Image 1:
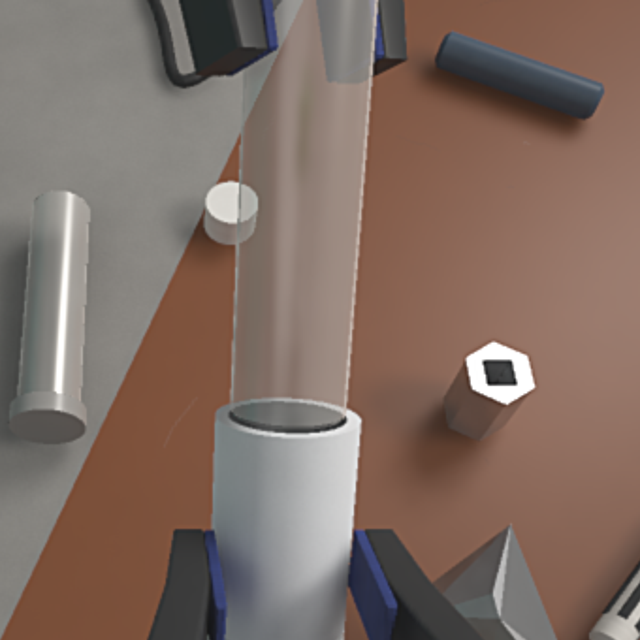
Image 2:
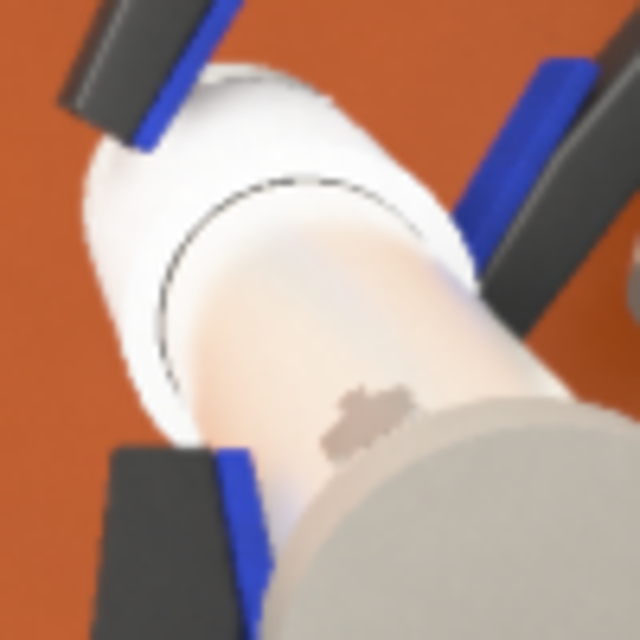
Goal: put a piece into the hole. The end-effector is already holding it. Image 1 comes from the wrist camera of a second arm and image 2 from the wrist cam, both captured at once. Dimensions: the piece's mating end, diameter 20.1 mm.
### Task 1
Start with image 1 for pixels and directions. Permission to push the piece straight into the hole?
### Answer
Yes. It's lined up and straight, so guide it straight in.
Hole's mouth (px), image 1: (287, 416)
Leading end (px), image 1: (287, 415)
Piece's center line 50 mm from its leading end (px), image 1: (304, 114)
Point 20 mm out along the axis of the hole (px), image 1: (293, 303)
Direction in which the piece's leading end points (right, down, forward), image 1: [-0.01, 0.95, 0.31]
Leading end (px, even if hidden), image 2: (303, 320)
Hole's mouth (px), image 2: (302, 320)
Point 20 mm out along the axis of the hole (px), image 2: (340, 378)
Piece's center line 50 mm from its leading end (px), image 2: (412, 489)
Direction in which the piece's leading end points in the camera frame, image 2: [-0.05, -0.15, 0.99]
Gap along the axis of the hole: 0.2 mm
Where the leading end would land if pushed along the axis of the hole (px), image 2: (302, 320)
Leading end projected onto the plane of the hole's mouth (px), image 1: (287, 416)
